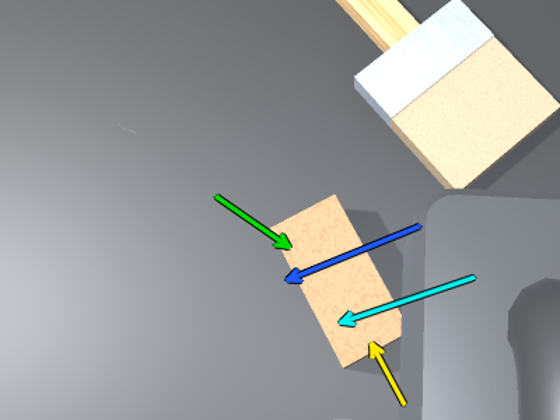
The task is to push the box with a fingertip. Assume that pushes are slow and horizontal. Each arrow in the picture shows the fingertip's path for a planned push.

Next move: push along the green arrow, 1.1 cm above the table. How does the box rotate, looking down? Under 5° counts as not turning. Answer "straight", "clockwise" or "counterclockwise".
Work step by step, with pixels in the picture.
The push goes from (217, 197) to (288, 246).
In the picture, it goes mostly right.
The center of mass is at (339, 282).
The push's line passes through the center of mass.
Pushing right, through the center of mass, slides it with almost no turn.
Answer: straight
